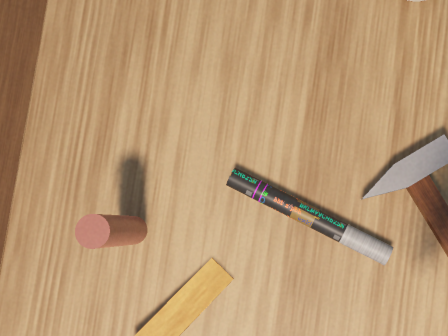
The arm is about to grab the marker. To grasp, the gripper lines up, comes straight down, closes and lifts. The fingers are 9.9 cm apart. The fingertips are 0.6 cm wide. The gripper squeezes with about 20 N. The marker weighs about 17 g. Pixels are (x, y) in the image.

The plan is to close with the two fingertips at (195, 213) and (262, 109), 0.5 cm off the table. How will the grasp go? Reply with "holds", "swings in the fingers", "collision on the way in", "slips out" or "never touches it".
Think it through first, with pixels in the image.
Way in: clear.
Between the pads: nothing. They close 0.5 cm to the side of it.
Answer: never touches it
